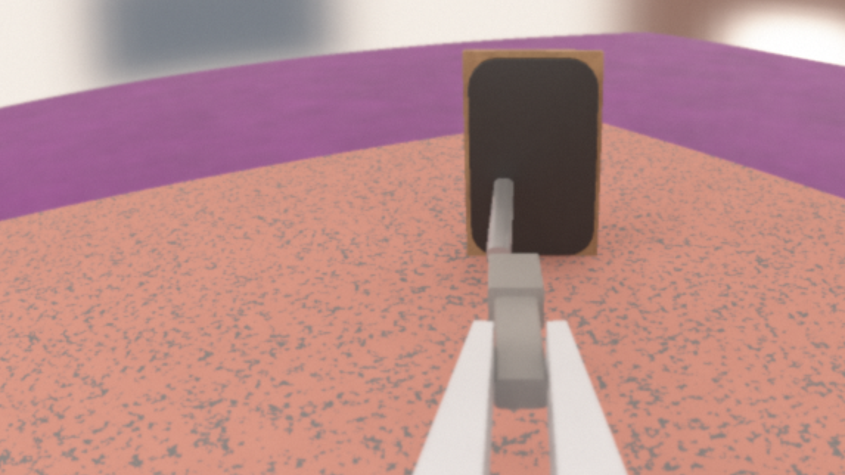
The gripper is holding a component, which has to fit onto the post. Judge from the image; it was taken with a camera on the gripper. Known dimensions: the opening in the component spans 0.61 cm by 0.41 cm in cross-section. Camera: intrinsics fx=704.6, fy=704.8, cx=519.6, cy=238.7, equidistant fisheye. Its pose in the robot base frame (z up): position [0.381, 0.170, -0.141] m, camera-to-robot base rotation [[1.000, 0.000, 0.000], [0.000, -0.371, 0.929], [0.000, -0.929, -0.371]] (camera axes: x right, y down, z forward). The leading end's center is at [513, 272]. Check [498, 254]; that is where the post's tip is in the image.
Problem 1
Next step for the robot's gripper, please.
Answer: Tilt the component's back end 4.8 deg farther from the camera, pivoting on its leading end. Move the component 4 mm left and 1 mm farther from the camera. Then slide it straight on.
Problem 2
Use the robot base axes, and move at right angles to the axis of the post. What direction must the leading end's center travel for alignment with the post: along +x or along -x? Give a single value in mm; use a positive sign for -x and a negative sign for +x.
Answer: 4
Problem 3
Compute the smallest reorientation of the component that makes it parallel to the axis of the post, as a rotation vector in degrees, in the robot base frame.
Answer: [5, 0, -2]
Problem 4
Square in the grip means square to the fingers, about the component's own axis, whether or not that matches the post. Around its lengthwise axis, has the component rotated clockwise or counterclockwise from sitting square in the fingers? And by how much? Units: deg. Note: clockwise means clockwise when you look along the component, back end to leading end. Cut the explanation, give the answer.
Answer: Clockwise, 0.6 deg
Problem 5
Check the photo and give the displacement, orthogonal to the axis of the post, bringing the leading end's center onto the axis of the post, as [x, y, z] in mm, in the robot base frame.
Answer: [-3.7, 0.0, -0.3]
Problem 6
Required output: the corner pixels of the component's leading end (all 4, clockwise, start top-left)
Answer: [489, 253], [538, 253], [538, 291], [489, 291]
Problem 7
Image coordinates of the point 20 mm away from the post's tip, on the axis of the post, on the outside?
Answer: [496, 292]
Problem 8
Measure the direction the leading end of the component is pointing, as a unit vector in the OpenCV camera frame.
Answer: [-0.03, -0.29, 0.96]
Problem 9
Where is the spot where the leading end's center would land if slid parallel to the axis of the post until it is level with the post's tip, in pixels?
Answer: [514, 253]
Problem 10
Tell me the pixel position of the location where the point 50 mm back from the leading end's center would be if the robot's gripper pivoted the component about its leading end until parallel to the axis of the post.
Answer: [511, 403]
